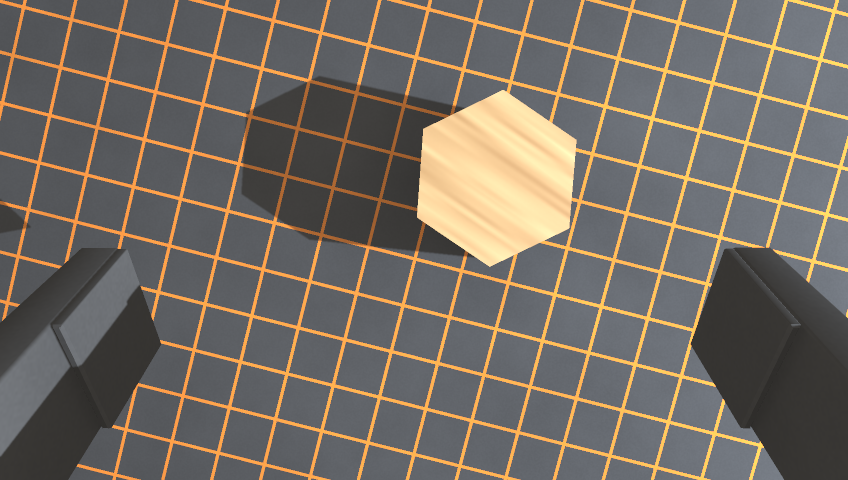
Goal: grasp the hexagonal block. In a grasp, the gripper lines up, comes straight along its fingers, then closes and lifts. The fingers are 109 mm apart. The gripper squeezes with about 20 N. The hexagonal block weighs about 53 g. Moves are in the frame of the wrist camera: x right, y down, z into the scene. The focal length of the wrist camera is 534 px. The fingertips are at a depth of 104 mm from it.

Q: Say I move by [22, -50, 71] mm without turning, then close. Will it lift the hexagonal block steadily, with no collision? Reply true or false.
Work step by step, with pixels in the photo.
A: Open fingertips: [326, 122] and [659, 122]
Their height above the table: 41 mm
Way in: clear.
The fingers overlap it by 5 mm from their tips.
Width at the pads: 50 mm
Once gripped, the pads press on it head-on.
Weight: about 53 g
Center of mass: [489, 182]
The pads can hold that.
Answer: true
